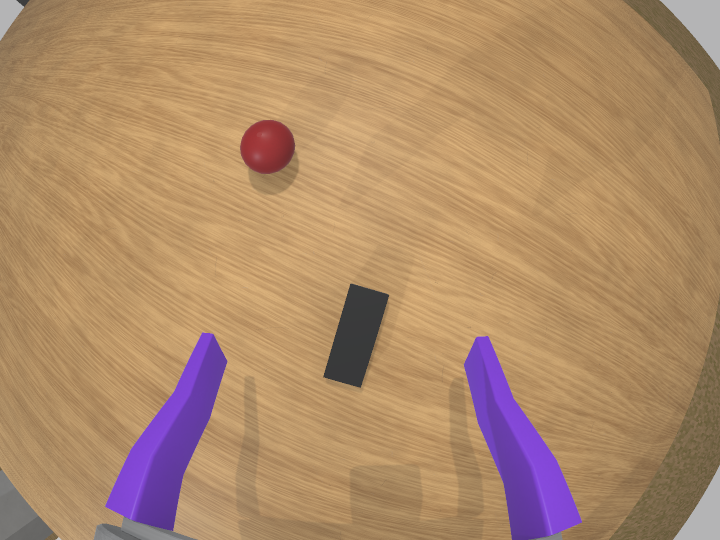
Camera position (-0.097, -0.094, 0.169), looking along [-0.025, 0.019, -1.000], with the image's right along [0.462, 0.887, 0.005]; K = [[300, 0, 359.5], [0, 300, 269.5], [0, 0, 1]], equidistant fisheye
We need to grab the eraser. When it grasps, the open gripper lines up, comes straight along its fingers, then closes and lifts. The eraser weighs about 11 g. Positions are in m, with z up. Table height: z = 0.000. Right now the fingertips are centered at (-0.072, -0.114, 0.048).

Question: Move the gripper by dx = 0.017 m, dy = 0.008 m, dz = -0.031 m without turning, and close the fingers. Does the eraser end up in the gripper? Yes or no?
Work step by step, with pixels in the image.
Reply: Open fingertips: (271, 357) and (472, 357)
Their height above the table: 0.017 m
Way in: clear.
The fingers overlap it by 0.002 m from their tips.
Width at the pads: 0.021 m
Once gripped, the pads press on it head-on.
Weight: about 11 g
Center of mass: (355, 335)
The pads can hold that.
Answer: Yes

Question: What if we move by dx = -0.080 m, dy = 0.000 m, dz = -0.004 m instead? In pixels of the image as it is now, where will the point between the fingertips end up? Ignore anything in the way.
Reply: (261, 189)
